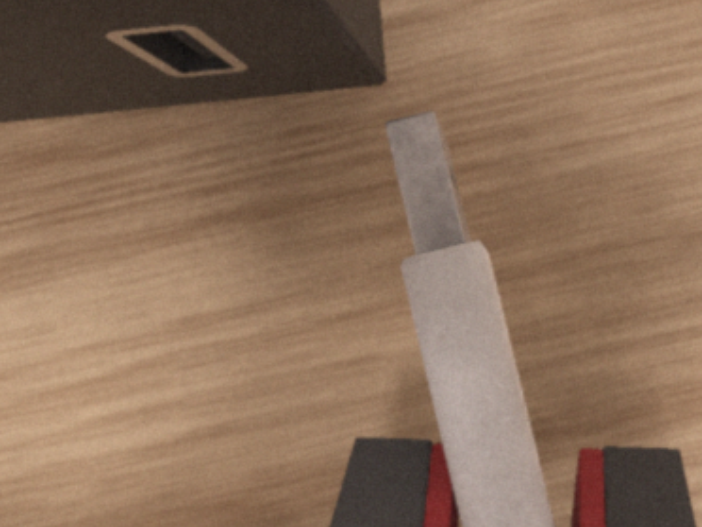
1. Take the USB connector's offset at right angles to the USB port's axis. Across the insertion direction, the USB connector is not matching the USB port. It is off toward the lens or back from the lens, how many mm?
Back from the lens, 8.8 mm.
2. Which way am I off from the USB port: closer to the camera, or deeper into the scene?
Deeper into the scene.
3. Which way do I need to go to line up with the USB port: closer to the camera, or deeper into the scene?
Closer to the camera.
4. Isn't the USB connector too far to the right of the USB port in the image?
Yes
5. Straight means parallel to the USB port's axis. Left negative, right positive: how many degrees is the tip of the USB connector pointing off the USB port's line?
-8.4°
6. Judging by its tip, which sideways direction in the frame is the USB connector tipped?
Left
